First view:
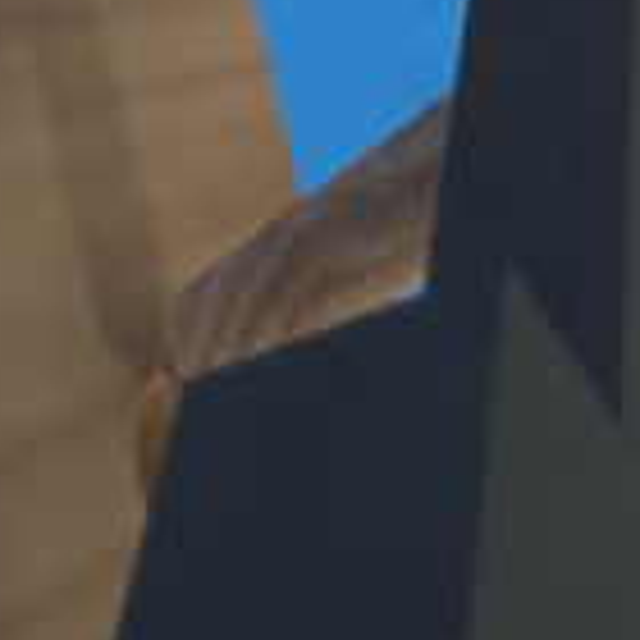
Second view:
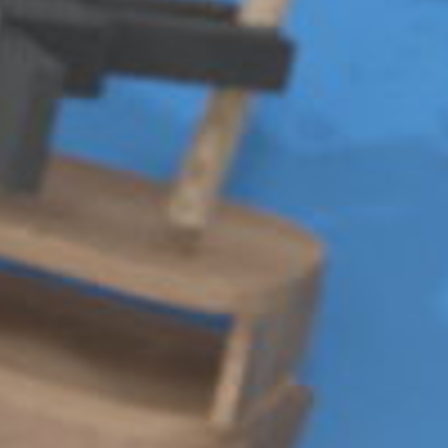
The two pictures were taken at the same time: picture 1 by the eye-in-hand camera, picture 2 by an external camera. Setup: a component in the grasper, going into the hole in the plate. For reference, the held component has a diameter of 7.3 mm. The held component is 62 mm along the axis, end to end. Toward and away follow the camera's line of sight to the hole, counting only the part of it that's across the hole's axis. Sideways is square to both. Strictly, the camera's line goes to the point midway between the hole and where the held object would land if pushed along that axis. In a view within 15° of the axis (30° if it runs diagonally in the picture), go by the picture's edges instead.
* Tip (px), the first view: (186, 369)
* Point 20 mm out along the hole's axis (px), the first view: (514, 339)
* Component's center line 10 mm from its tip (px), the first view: (338, 257)
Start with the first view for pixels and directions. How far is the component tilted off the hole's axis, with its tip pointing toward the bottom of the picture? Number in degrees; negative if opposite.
+15
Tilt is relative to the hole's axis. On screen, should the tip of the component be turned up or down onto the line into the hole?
up
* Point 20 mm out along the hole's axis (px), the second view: (204, 129)
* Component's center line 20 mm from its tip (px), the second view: (225, 114)
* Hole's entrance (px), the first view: (184, 459)
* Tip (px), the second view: (180, 229)
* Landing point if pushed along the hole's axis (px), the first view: (156, 380)
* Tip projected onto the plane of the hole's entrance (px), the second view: (178, 241)
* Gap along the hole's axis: 2 mm
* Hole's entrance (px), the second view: (177, 248)
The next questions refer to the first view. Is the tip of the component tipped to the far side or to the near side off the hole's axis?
Near side
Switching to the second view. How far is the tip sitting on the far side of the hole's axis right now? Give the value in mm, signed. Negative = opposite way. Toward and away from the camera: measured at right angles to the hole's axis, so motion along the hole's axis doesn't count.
+4
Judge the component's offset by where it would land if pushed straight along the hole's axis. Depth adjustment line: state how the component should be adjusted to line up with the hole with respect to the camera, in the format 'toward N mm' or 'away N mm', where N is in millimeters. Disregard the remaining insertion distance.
toward 4 mm
